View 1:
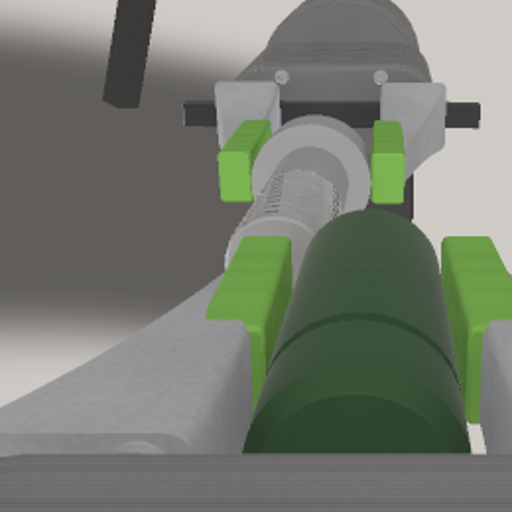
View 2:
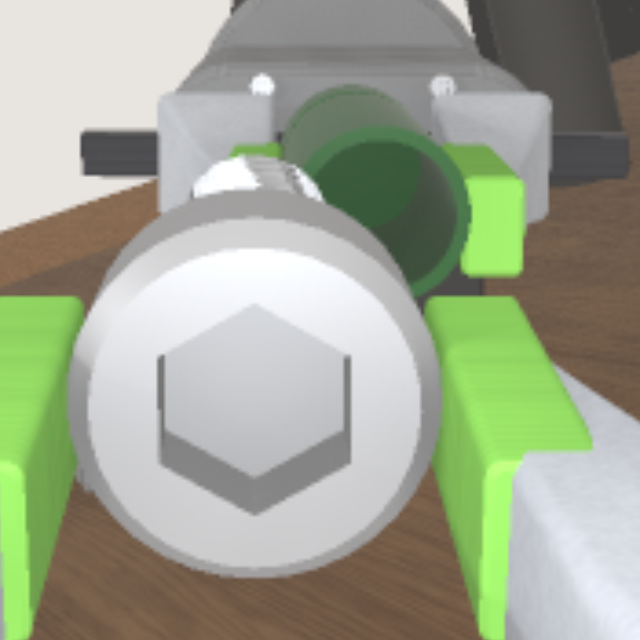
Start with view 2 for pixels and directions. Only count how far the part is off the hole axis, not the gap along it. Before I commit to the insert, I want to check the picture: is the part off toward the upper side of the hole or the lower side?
It's off toward the lower side in the picture.
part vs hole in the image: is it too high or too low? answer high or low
low
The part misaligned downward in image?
Yes
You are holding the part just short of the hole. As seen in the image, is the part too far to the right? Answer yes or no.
No
